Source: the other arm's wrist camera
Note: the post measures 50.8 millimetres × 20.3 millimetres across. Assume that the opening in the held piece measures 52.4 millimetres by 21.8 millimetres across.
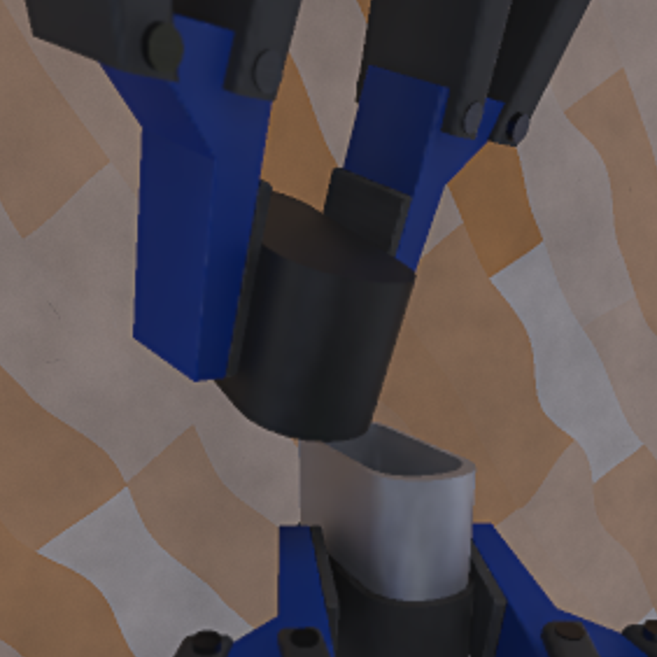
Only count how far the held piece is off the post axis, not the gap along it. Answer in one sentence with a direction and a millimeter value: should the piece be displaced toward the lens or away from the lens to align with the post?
It should be displaced 4 mm away from the lens.
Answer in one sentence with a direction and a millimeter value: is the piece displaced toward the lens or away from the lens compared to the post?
It is displaced 4 mm toward the lens.
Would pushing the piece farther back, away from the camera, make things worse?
No
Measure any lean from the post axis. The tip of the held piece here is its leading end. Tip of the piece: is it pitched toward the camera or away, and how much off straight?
Away, 13°
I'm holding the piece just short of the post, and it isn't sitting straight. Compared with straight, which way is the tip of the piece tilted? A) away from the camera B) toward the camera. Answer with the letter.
A
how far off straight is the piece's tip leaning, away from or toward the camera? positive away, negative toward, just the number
+13°
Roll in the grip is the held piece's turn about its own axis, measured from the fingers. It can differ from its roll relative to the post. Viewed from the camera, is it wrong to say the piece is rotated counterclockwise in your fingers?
Yes
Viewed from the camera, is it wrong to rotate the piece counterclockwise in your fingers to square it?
No
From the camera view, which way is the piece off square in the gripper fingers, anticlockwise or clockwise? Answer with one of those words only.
clockwise
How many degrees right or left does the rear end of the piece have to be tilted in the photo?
14° left.
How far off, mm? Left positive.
22 mm
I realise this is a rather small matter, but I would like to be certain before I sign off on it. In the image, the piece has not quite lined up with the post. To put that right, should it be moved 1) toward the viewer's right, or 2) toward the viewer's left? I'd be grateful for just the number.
1
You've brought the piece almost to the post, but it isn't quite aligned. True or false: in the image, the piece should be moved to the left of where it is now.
False
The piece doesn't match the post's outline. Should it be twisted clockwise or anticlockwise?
clockwise
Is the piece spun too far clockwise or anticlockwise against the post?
anticlockwise
